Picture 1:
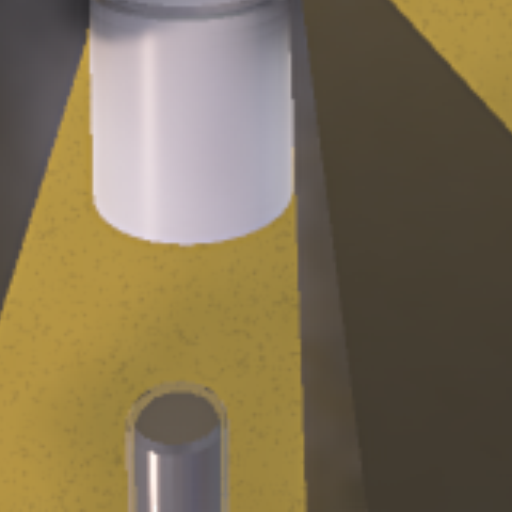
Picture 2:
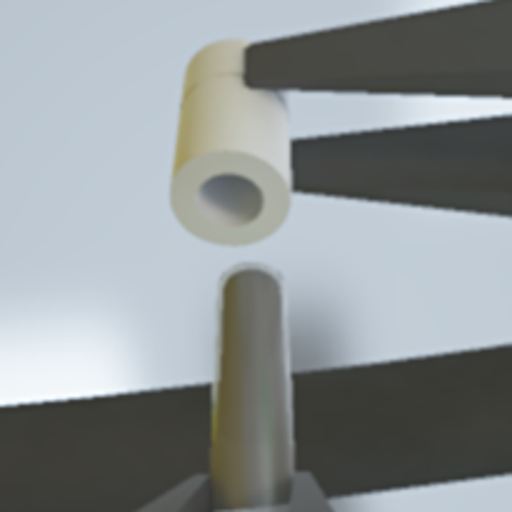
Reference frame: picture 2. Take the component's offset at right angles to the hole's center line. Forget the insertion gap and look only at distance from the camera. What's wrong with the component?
Too close to the camera.
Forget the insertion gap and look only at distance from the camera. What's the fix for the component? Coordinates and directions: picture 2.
Move it away from the camera.
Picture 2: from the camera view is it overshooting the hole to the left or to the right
to the right
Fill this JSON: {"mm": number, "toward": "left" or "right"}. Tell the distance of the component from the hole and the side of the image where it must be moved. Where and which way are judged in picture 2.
{"mm": 5, "toward": "left"}
